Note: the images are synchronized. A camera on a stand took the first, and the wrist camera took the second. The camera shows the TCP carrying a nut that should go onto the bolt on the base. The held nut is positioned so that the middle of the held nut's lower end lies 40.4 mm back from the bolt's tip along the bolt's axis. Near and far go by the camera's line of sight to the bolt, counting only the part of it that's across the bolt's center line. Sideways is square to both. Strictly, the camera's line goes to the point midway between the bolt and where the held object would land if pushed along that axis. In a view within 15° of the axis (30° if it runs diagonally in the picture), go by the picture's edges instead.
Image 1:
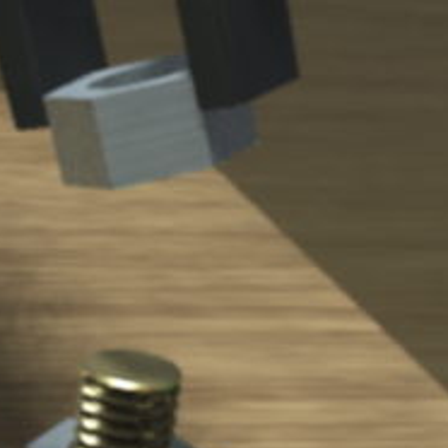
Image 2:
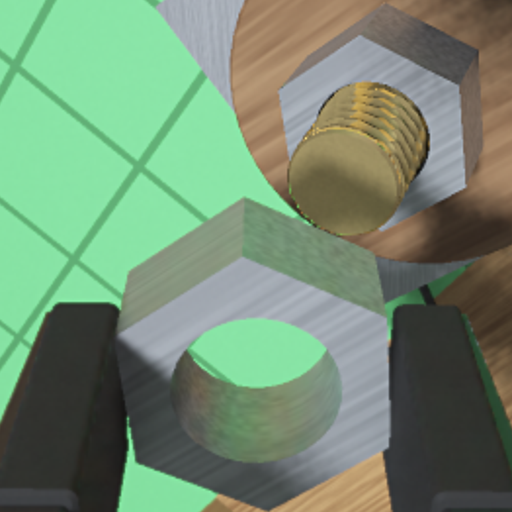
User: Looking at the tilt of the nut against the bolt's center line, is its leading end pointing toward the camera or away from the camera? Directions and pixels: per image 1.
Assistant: toward
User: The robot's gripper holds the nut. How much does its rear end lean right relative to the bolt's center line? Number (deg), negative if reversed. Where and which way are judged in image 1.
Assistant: -20
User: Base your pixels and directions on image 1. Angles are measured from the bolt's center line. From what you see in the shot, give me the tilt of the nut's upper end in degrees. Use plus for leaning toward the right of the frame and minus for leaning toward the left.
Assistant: -20°
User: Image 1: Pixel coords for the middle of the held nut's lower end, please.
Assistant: (160, 164)
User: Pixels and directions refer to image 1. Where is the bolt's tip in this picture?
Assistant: (133, 366)
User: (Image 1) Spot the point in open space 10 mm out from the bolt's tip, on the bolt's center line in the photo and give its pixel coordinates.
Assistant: (139, 317)
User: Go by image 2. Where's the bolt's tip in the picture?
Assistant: (342, 185)
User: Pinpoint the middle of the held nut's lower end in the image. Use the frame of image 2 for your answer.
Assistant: (256, 322)
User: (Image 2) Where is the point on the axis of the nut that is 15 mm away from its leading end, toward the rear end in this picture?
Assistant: (256, 384)
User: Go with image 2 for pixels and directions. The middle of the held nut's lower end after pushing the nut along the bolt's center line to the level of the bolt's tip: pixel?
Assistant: (342, 186)
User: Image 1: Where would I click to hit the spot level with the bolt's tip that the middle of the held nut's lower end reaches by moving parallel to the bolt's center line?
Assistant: (133, 366)
